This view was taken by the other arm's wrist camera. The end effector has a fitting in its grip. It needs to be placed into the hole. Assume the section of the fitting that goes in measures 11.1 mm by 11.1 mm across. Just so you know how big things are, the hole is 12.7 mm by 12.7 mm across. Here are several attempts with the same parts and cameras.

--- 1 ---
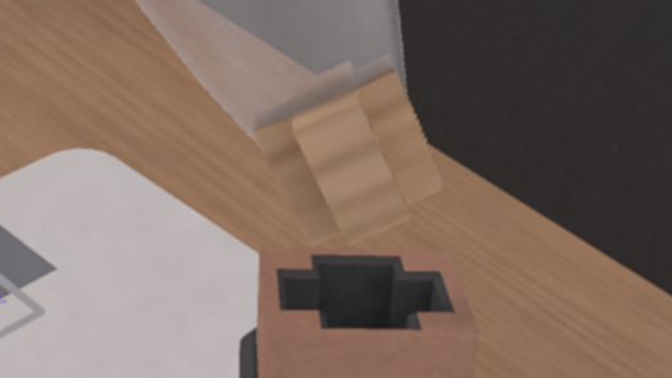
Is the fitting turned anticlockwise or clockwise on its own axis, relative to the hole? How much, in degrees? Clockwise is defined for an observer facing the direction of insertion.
clockwise, 2°
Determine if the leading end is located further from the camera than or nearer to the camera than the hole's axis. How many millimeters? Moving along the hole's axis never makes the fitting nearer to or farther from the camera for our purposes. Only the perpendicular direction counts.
nearer, 2.2 mm
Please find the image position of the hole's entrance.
(363,290)
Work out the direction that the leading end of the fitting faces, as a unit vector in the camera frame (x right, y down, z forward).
[0.42, 0.81, 0.42]

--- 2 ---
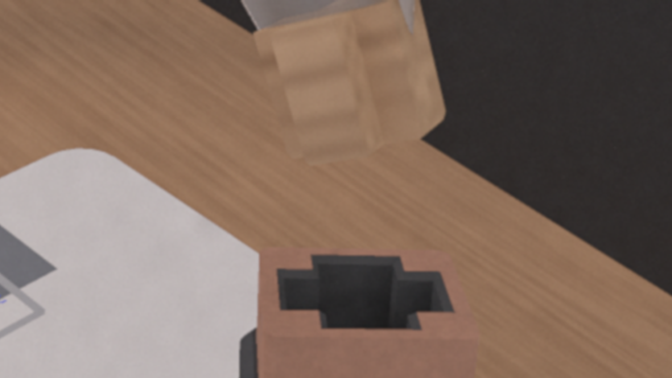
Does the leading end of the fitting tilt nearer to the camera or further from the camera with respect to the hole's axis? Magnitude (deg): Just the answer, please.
nearer, 6°
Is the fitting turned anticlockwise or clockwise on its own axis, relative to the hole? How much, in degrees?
clockwise, 29°
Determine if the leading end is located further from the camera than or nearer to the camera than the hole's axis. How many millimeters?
nearer, 2.3 mm
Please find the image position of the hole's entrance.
(363,290)
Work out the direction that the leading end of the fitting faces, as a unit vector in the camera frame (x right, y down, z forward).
[0.27, 0.90, 0.33]

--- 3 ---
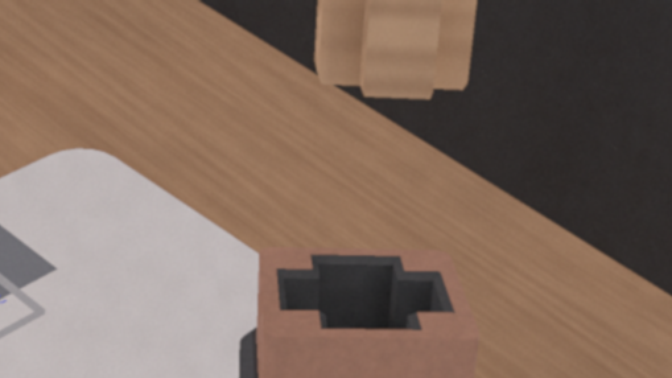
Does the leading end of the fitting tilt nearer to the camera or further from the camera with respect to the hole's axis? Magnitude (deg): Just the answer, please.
nearer, 1°
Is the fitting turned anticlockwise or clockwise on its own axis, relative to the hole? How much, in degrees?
0°
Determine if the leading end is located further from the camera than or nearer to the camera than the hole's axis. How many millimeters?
further, 1.5 mm
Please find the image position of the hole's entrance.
(363,290)
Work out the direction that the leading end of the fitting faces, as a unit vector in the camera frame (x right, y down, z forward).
[-0.05, 0.90, 0.44]

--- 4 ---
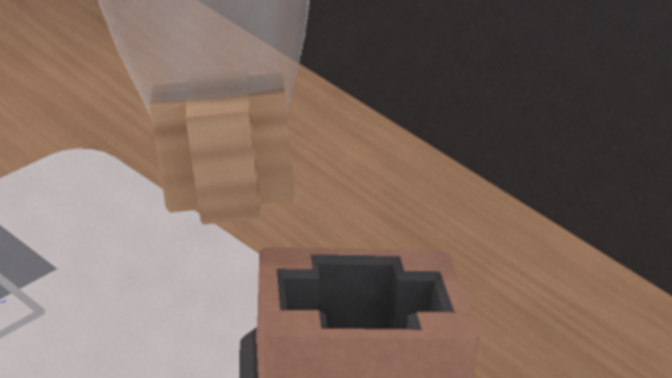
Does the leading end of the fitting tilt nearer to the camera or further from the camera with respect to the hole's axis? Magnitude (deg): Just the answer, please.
further, 4°
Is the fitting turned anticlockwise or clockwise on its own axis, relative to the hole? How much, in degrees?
0°
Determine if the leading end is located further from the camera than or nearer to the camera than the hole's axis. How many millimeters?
further, 10.3 mm
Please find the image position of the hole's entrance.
(363,290)
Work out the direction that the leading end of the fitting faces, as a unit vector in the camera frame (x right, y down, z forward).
[0.08, 0.85, 0.53]

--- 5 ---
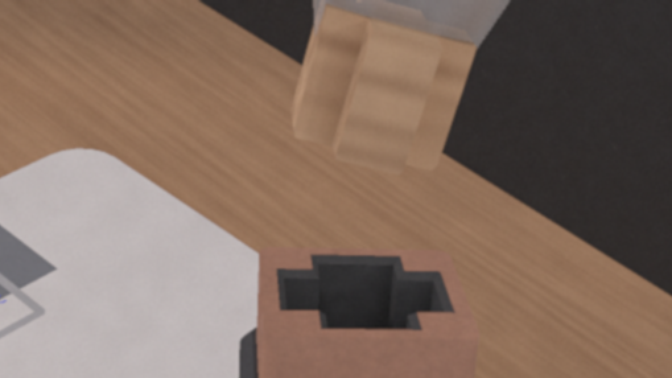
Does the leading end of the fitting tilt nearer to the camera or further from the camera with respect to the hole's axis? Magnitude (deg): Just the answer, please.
nearer, 2°
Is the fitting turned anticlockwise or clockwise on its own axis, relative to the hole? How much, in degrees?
0°
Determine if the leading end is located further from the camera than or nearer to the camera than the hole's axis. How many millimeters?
nearer, 1.1 mm
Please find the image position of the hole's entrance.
(363,290)
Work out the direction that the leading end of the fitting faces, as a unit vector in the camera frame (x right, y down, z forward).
[-0.26, 0.86, 0.43]

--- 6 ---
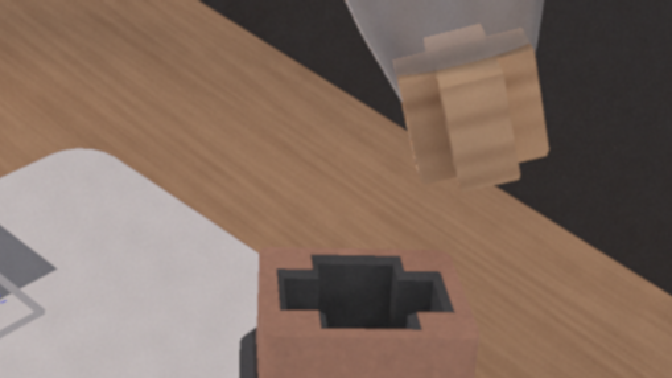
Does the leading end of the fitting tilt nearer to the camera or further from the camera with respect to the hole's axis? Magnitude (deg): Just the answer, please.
further, 9°
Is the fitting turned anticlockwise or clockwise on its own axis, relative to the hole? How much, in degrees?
clockwise, 1°
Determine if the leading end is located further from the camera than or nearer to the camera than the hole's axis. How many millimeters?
further, 12.7 mm
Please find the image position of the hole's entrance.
(363,290)
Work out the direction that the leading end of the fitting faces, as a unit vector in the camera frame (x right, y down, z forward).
[0.24, 0.80, 0.55]

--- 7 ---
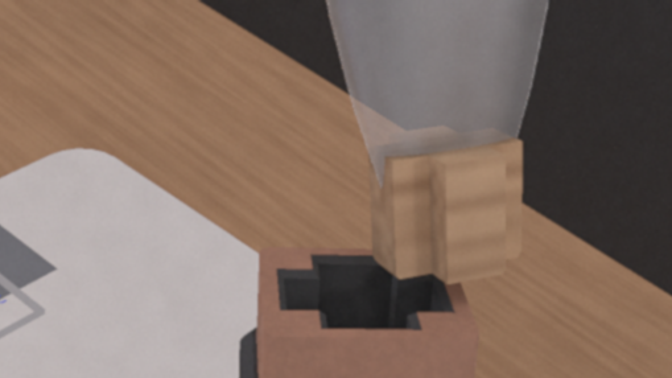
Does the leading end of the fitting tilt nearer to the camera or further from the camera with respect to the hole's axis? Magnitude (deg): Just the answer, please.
nearer, 4°
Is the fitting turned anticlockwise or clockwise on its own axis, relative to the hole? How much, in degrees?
anticlockwise, 16°
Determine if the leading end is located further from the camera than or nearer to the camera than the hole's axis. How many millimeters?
further, 3.2 mm
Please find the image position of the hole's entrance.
(363,290)
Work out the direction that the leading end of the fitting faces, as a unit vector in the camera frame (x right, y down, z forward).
[0.06, 0.92, 0.39]

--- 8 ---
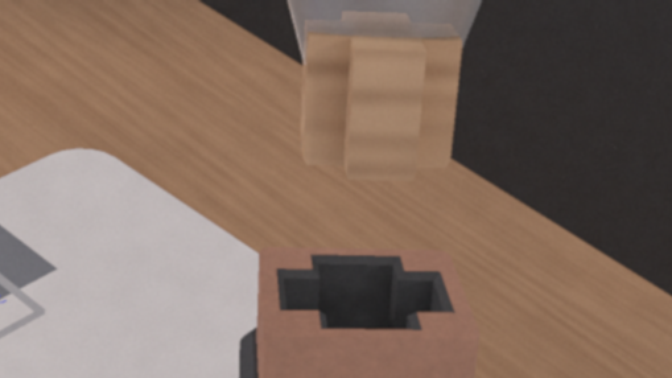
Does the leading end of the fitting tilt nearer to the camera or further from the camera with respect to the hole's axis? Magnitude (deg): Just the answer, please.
0°
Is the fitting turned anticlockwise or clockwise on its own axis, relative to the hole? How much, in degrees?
0°
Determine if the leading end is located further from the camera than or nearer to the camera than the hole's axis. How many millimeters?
0.0 mm
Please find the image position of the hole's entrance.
(363,290)
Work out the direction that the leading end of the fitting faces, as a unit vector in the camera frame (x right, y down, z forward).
[-0.04, 0.89, 0.46]
